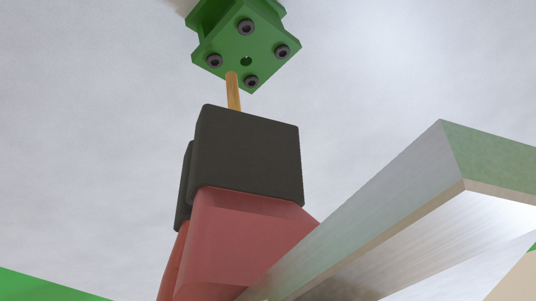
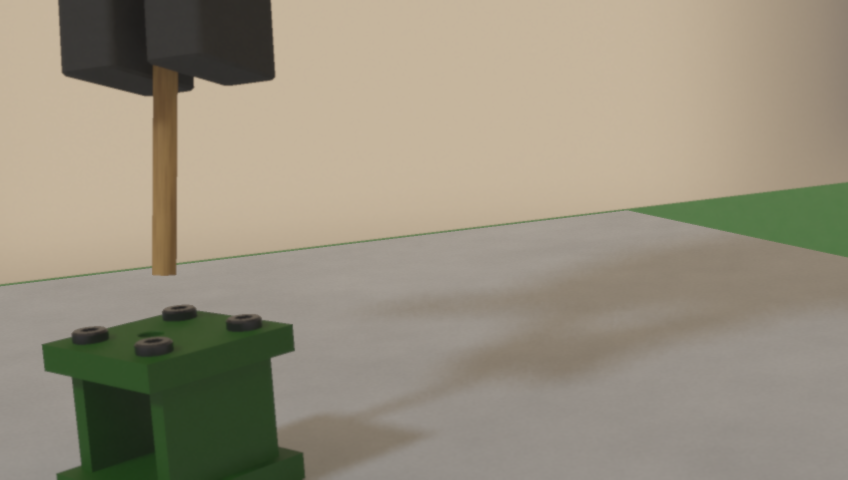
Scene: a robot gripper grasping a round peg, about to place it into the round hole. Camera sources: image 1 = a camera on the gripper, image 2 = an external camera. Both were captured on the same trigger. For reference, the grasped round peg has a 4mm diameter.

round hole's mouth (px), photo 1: [246, 61]
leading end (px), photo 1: [231, 75]
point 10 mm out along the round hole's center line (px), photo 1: [251, 80]
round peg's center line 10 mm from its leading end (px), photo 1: [233, 94]
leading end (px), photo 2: [164, 274]
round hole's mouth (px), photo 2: [151, 334]
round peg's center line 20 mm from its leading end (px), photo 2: [164, 153]
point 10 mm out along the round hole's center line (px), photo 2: [145, 273]
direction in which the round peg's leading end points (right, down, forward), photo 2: [-0.02, 1.00, 0.05]
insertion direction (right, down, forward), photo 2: [0.06, 0.99, 0.16]
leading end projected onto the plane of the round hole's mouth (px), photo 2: [169, 324]
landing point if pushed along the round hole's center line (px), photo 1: [227, 60]
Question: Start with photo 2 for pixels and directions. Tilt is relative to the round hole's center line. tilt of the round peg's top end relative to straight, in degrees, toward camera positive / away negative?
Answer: -5°
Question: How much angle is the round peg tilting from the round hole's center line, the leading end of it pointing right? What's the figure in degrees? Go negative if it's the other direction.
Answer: -6
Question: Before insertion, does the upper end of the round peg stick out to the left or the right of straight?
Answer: right
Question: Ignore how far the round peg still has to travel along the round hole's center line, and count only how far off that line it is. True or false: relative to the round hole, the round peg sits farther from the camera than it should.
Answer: True
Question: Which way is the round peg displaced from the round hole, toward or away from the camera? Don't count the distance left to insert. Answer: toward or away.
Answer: away
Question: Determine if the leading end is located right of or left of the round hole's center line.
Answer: right
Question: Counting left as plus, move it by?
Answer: 3.0 mm
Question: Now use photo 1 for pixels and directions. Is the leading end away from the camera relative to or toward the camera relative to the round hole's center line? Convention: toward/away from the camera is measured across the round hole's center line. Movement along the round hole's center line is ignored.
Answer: toward
